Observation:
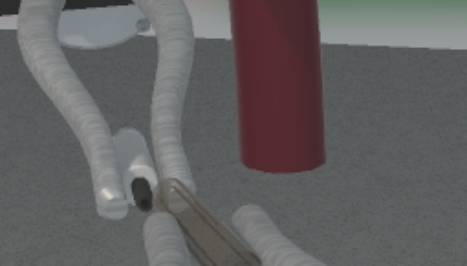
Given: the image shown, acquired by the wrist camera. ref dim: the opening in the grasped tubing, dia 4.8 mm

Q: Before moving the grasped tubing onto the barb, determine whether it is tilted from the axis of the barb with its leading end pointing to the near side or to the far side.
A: Near side
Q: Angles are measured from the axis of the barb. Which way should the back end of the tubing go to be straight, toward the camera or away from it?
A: Toward the camera, by 4°.
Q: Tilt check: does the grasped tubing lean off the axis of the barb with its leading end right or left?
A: Left
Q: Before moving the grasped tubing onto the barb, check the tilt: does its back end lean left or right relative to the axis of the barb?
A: Right
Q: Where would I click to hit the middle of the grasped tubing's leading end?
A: (169, 196)
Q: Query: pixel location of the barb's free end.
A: (145, 203)
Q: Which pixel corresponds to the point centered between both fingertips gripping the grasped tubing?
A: (204, 228)
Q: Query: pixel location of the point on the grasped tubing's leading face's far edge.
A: (175, 214)
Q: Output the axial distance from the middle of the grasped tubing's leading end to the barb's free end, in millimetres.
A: 0.9
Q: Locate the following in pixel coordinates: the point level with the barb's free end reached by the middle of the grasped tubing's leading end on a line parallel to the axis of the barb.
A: (169, 195)
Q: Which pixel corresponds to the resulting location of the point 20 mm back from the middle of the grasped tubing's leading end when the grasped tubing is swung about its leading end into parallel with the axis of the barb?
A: (180, 224)
